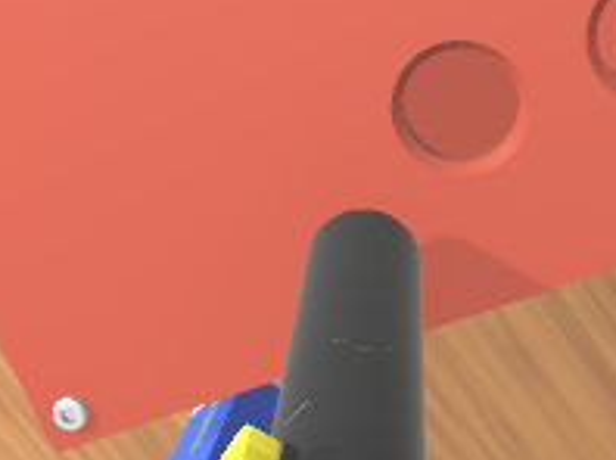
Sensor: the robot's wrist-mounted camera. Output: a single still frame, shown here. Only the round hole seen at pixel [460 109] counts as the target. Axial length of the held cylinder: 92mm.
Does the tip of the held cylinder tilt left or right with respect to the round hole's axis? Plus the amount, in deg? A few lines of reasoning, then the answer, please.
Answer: Tip at x=363, y=262
30 mm back along its center line: x=354, y=364
If it were straight, that would be at x=332, y=361
The difference has a component of 22.2 px right
At about 9.17 px/mm, that's 22.2 / 9.17 = 2.4 mm
Its back end leans asin(2.4 / 30) = 5° that way, so its tip points left
Answer: left, 5°

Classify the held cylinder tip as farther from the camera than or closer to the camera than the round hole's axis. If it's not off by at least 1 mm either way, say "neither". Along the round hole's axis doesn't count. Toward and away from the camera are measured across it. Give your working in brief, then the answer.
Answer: Tip at x=363, y=262, round hole at x=460, y=109
Gap along the axis ≈ 8.2 mm
Pushed straight in, it lands at x=370, y=241
Its miss has a component of 150.0 px farther from the camera
Scale that way ≈ 7.06 px/mm
Offset = 150.0 / 7.06 = 21.2 mm
Answer: farther

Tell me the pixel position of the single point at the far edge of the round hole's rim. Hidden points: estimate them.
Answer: x=446, y=163

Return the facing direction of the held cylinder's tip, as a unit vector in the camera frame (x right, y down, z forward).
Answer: [0.01, -0.32, 0.95]

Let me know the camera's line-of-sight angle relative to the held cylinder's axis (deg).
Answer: 22°

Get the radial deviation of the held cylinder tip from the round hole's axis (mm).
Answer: 22.5 mm
